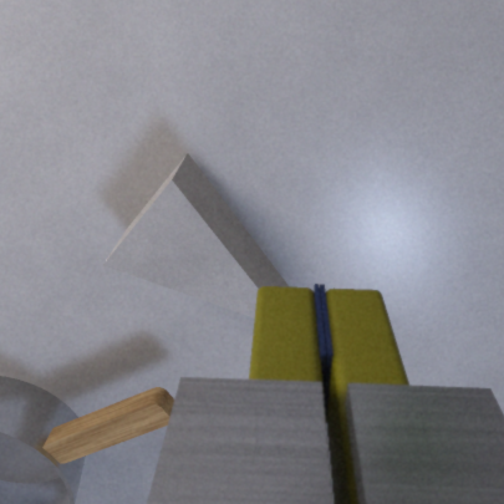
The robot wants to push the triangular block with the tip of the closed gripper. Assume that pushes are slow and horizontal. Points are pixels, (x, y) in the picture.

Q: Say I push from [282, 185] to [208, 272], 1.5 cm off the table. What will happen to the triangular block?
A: It slides, and turns clockwise by about 35° (seen from above).
